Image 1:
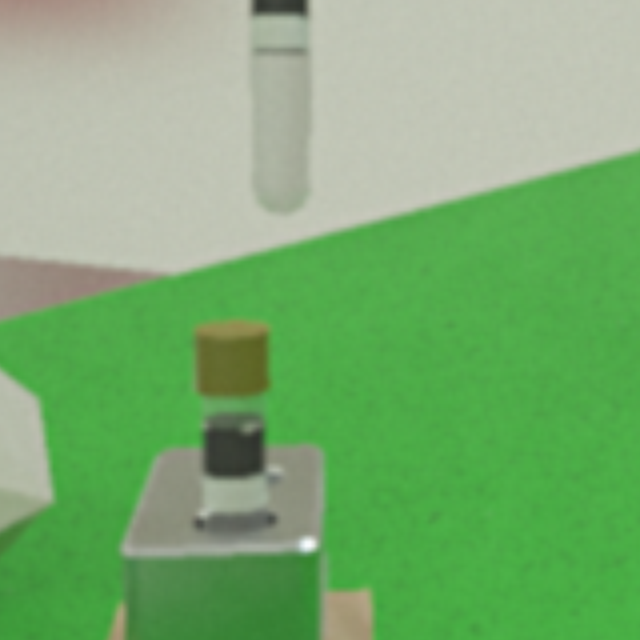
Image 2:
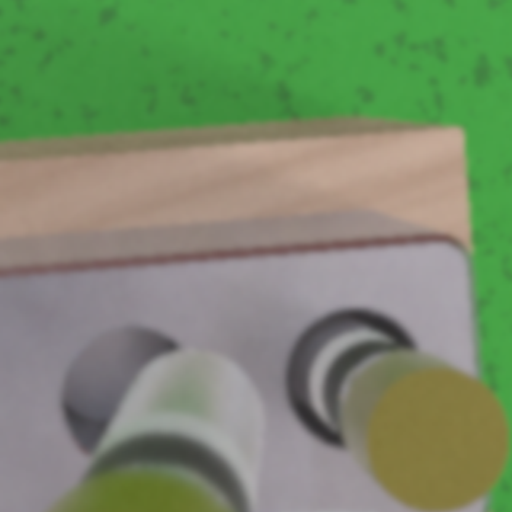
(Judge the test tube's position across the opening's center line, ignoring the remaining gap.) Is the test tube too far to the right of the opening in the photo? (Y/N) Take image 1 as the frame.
Y
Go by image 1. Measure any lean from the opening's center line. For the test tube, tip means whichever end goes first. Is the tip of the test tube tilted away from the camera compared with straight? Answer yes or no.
no
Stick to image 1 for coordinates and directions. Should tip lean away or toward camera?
away
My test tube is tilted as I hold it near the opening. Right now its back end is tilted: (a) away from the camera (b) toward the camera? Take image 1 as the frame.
a
